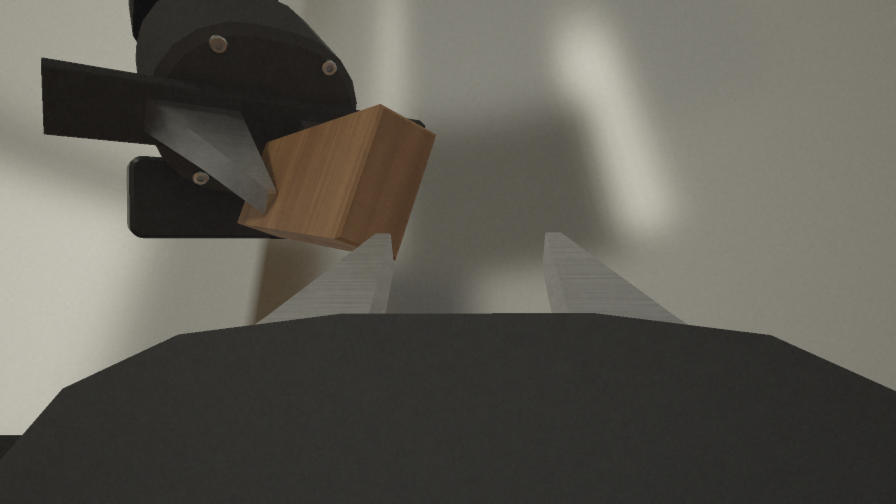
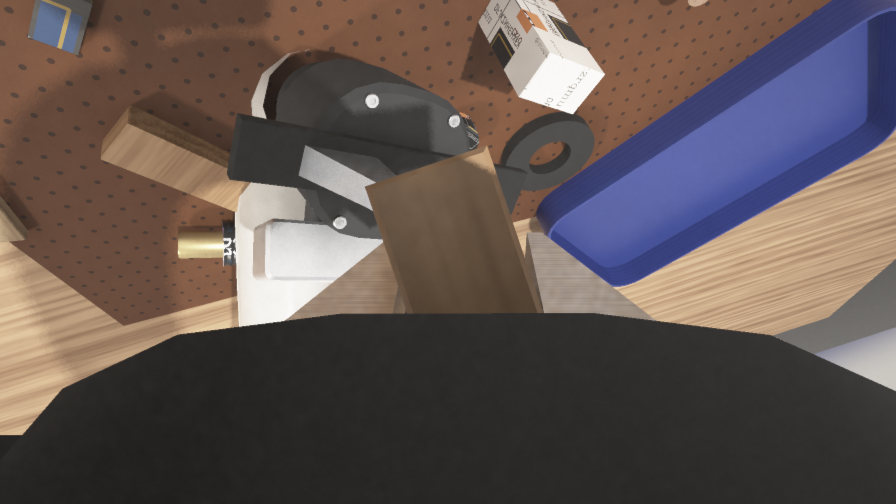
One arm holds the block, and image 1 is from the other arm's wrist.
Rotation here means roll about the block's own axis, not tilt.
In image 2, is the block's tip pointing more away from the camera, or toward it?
Away
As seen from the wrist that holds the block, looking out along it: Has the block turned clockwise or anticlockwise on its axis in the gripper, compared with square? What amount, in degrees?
18° anticlockwise
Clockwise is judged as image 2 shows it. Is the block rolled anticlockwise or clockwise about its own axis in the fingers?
Anticlockwise
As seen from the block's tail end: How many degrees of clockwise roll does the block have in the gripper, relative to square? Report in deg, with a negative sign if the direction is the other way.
-18
